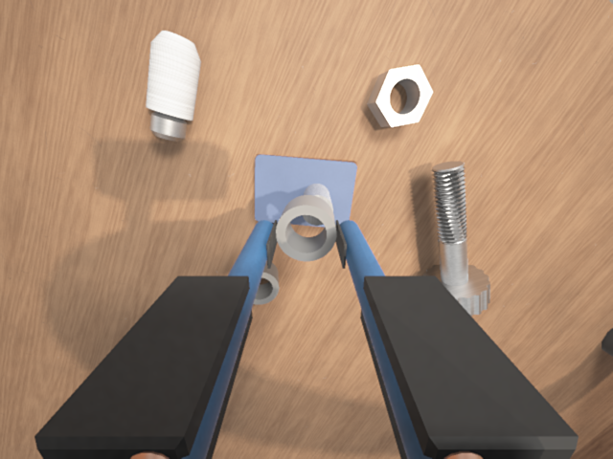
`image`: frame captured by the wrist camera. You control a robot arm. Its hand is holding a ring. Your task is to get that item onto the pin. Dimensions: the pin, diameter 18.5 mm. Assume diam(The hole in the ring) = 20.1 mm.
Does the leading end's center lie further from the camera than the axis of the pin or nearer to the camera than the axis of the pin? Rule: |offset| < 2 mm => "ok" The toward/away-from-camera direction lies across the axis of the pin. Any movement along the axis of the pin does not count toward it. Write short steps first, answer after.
Leading end at x=308, y=220, pin at x=317, y=210
Gap along the axis ≈ 8.0 mm
Pushed straight on, it lands at x=308, y=216
Its miss has a component of 5.3 px further from the camera
Scale that way ≈ 1.63 px/mm
Offset = 5.3 / 1.63 = 3.3 mm
Answer: Further
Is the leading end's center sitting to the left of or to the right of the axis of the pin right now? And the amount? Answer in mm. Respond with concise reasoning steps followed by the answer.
Leading end at x=308, y=220, pin at x=317, y=210
Gap along the axis ≈ 8.0 mm
Pushed straight on, it lands at x=308, y=216
Its miss has a component of 9.1 px to the left
Scale that way ≈ 1.71 px/mm
Offset = 9.1 / 1.71 = 5.3 mm
Answer: Left, 5.3 mm
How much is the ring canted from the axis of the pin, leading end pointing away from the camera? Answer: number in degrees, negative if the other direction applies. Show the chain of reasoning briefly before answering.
Leading end at x=308, y=220
20 mm back along its center line: x=306, y=234
If it were straight, that would be at x=307, y=234
The difference has a component of 0.0 px further from the camera
At about 1.9 px/mm, that's 0.0 / 1.9 = 0.0 mm
Its tail end leans asin(0.0 / 20) = 0° that way
Answer: 0
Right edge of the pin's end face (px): x=333, y=210
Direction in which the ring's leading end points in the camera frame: [0.05, -0.36, 0.93]
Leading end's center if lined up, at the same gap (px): x=317, y=215
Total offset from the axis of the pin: 6.3 mm
